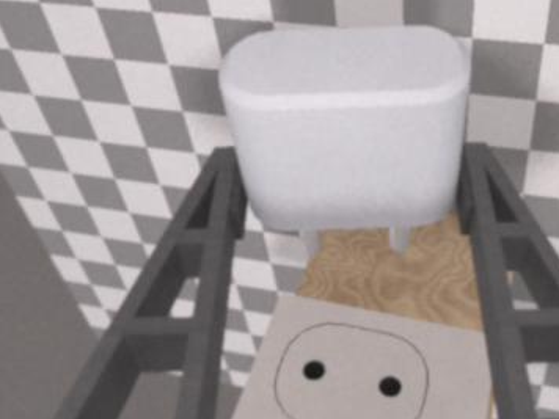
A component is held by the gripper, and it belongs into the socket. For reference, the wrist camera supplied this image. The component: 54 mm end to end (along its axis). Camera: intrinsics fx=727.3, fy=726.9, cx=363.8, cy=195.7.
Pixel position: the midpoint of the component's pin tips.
(355, 246)
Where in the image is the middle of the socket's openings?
(351, 378)
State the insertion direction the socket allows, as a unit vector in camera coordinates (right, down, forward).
[0.00, 0.69, 0.73]
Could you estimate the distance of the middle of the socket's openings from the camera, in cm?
18.2 cm
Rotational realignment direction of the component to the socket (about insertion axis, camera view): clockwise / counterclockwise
clockwise
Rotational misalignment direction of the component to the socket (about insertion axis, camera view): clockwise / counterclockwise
counterclockwise
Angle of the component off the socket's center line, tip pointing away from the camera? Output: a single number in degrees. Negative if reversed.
5.8
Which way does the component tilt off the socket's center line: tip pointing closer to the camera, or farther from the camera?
Farther
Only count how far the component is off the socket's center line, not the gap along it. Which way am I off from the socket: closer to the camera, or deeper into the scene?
Deeper into the scene.
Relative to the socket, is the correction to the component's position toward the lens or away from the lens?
Toward the lens
